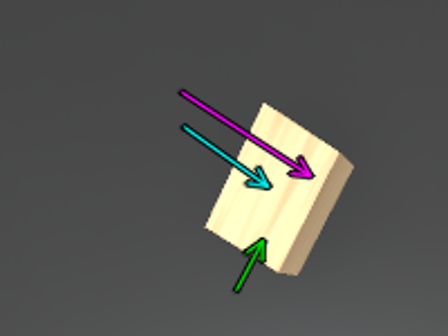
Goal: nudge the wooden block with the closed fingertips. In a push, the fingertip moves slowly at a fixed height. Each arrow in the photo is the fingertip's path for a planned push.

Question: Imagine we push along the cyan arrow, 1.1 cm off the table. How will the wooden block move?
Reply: It slides along with almost no turn.
